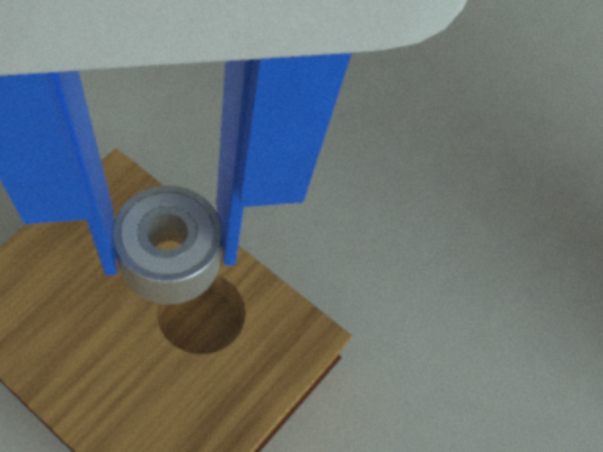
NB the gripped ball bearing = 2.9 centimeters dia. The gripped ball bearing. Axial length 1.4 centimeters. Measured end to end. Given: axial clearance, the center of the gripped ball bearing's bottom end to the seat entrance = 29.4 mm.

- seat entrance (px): (201, 312)
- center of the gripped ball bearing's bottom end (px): (169, 257)
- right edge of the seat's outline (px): (245, 310)
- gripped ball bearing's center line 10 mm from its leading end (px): (168, 240)
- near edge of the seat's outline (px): (202, 354)
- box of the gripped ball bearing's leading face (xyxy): [119, 214, 219, 304]
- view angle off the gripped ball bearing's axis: 29 degrees
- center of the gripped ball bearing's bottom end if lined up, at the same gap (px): (202, 271)
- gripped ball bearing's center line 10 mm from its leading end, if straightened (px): (168, 240)
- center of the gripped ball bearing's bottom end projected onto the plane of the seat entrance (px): (173, 300)
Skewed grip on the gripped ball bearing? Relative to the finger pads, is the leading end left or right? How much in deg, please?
0 degrees
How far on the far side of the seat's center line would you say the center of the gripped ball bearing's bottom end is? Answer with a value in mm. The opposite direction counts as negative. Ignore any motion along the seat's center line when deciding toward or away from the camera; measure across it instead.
4.7
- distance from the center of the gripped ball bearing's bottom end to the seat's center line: 10.3 mm
